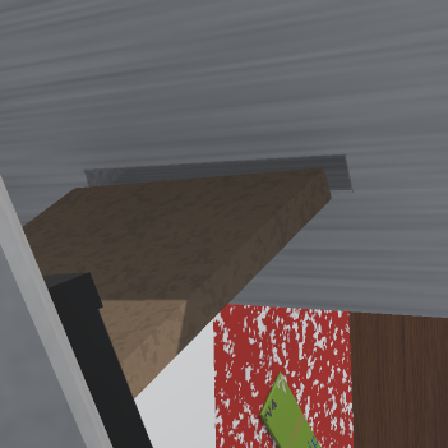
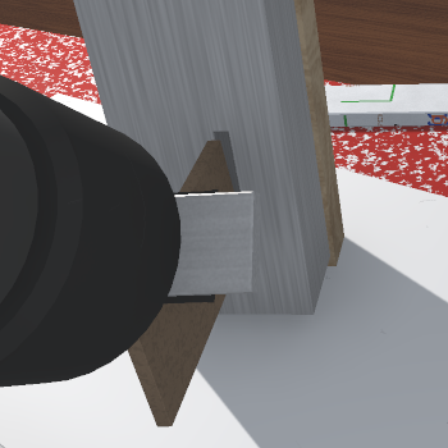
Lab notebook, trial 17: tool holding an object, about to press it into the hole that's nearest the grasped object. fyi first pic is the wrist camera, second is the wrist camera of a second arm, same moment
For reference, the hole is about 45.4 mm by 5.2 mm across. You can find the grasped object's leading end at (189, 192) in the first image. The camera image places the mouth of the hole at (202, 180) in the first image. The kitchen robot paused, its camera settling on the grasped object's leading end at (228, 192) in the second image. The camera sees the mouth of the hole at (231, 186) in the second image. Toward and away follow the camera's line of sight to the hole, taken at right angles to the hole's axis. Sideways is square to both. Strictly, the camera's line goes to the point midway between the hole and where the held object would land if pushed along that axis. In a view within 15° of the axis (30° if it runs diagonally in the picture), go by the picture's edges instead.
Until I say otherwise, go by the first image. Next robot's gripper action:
Roll the object 3 degrees clockwise, as seen from its rear end. Then push it straight in.
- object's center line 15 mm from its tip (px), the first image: (133, 239)
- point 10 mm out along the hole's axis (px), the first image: (169, 210)
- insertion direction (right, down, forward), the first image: [0.63, -0.52, 0.58]
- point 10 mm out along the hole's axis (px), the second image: (223, 202)
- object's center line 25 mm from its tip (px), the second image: (207, 237)
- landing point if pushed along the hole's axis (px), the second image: (231, 186)
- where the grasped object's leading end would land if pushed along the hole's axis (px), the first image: (202, 180)
